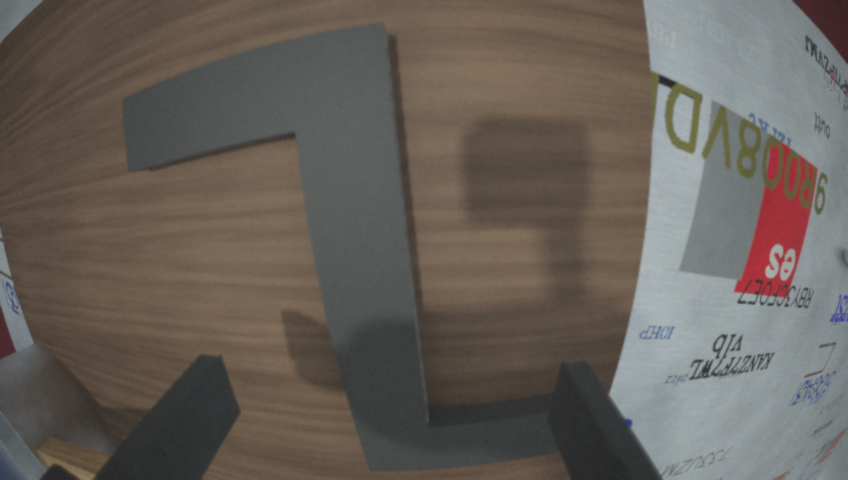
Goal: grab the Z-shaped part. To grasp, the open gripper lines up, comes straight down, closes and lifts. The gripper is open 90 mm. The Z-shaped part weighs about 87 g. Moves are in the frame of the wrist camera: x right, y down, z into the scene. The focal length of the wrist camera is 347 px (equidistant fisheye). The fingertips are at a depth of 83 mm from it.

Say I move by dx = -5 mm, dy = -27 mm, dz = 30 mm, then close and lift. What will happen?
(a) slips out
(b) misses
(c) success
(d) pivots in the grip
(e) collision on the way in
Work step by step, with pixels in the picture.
Open fingertips: (253, 281) and (512, 283)
Their height above the table: 3 mm
Way in: clear.
The fingers overlap it by 8 mm from their tips.
Width at the pads: 29 mm
Once gripped, the pads press on it head-on.
Weight: about 87 g
Center of mass: (369, 298), 4 mm horizontally from the middle of where it's gripped
The pads can hold that.
Answer: c
